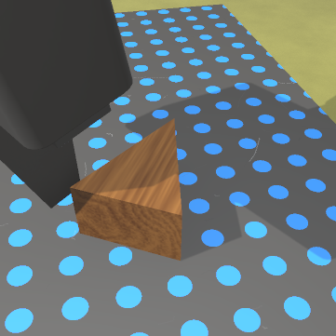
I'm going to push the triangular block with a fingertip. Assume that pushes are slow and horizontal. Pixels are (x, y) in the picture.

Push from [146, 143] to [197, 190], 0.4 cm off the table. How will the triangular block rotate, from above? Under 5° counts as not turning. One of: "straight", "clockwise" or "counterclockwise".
clockwise
